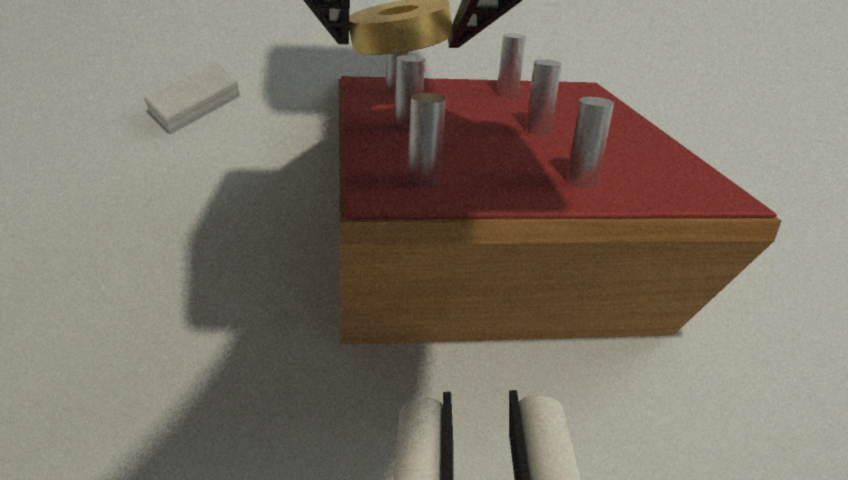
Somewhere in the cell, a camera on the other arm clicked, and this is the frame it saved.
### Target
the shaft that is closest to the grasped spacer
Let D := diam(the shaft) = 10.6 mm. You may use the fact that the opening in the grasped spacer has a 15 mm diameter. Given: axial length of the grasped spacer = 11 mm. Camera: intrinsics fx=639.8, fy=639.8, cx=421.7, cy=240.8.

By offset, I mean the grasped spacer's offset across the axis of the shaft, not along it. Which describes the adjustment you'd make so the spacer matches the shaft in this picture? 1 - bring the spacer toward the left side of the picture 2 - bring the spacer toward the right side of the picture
2
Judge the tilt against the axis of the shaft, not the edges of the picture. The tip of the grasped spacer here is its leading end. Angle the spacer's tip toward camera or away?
toward
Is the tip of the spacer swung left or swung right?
It's swung right.
